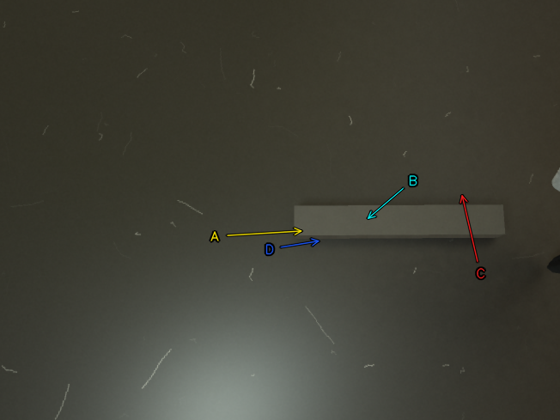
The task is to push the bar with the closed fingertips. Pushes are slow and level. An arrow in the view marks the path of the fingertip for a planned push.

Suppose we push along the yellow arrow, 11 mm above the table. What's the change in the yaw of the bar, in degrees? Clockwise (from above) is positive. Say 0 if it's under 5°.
0

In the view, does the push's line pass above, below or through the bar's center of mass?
Through it

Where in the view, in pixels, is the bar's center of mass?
(397, 222)

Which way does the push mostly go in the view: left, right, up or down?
right

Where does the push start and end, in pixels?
From (227, 235) to (301, 231)
